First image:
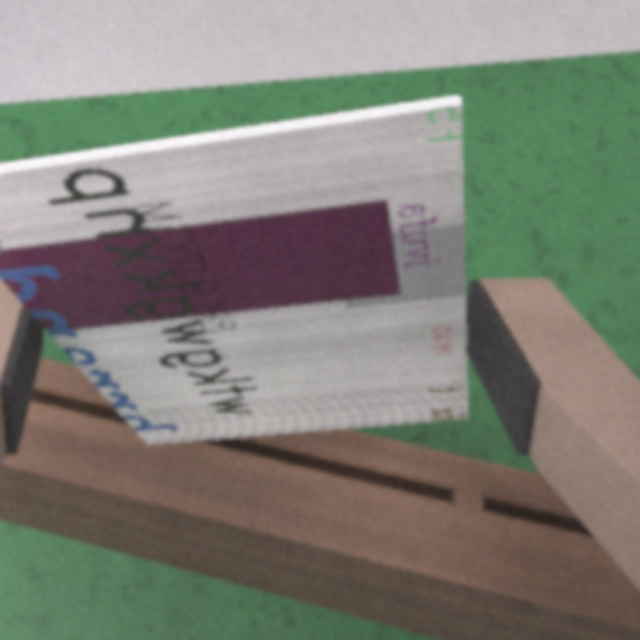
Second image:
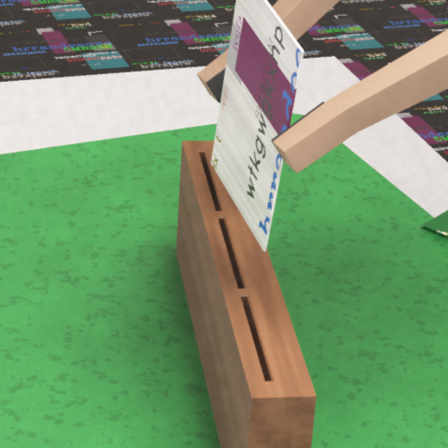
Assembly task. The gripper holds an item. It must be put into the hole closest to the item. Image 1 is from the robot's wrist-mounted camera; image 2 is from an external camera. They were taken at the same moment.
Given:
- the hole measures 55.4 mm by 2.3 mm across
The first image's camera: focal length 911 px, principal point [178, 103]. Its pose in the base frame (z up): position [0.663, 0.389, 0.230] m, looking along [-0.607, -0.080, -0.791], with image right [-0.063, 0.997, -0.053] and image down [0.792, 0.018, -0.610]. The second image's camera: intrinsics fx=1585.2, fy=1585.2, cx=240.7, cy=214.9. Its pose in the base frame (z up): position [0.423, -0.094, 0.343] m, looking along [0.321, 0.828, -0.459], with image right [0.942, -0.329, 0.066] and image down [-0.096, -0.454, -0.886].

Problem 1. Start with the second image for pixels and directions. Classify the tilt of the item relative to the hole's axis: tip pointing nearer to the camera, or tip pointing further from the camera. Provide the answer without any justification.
further
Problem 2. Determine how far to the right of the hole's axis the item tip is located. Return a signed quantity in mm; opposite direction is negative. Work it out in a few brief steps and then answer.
Tip at [237, 206], hole at [230, 250]
Gap along the axis ≈ 19.4 mm
Pushed straight in, it lands at [234, 251]
Its miss has a component of 3.3 px to the right
Scale that way ≈ 2.64 px/mm
Offset = 3.3 / 2.64 = 1.2 mm
Answer: +1.2
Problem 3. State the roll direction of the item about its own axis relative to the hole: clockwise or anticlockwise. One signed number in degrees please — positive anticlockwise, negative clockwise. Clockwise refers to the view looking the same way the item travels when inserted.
+14
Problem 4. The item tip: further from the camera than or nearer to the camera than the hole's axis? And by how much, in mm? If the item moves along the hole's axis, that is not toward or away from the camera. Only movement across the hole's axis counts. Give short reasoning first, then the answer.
The second image: tip at [237, 206], hole at [230, 250]
The first image: tip at [302, 429], hole at [300, 458]
Let g be the gap along the axis, d the offset away from the second image's camera, and s the offset to the right in the second image
s ≈ 1.3 mm
In the second image it looks 16.8 mm out along the axis: 0.88 g + 0.48 d = 16.8
In the first image it looks -0.6 mm across the axis (right is positive): 0.99 d - 0.17 s = -0.6
Solving: g = 19.3 mm, d = -0.4 mm
Answer: nearer, 0.4 mm
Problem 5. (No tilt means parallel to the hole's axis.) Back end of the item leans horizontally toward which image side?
Right
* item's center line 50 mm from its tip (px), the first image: [244, 302]
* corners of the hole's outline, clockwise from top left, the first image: [159, 418], [453, 488], [452, 501], [156, 429]
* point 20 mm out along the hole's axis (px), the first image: [307, 422]
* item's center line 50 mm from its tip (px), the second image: [256, 95]
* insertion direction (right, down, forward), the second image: [-0.07, 0.89, 0.46]
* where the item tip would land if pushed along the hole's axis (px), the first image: [296, 463]
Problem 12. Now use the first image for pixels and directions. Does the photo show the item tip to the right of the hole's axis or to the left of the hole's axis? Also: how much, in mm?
left, 0.6 mm
